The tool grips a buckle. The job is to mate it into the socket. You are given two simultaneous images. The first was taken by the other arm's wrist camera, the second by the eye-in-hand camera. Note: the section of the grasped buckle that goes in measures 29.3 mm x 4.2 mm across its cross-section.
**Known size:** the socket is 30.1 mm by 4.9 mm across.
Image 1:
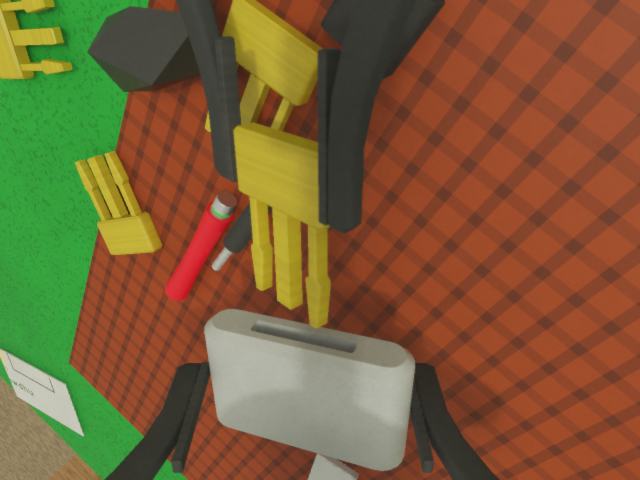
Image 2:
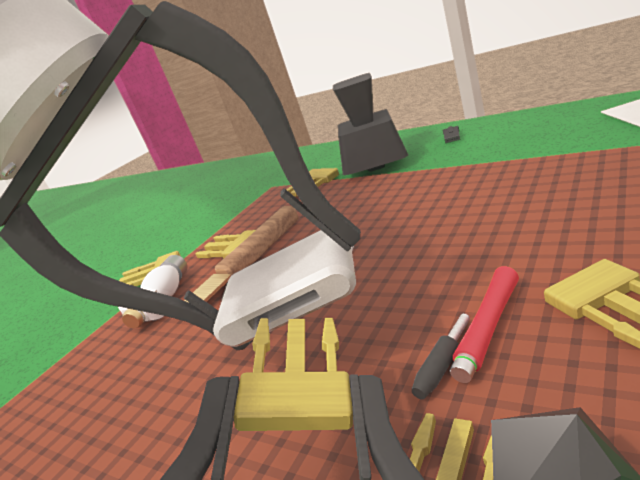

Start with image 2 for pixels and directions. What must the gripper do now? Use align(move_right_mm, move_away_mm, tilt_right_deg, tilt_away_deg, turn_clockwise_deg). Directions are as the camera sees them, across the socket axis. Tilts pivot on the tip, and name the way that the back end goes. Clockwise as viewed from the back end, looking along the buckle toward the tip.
align(-5.4, 0.4, -1, -1, -29)
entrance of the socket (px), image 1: (303, 335)
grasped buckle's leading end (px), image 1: (289, 303)
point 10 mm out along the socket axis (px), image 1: (302, 306)
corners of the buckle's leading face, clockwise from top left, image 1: (255, 287), (267, 281), (328, 322), (316, 328)
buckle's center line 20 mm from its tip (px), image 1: (287, 238)
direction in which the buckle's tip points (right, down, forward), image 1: [0.01, 0.89, 0.46]
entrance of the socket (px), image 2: (283, 310)
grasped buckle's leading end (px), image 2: (296, 322)
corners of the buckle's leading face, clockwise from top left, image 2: (260, 318), (333, 317), (332, 327), (260, 327)
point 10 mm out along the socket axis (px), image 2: (281, 325)
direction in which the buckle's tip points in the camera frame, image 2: [-0.02, -0.45, 0.89]
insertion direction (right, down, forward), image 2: [-0.01, -0.44, 0.90]
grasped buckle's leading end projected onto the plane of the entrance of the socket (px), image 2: (297, 310)
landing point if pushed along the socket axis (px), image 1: (290, 326)
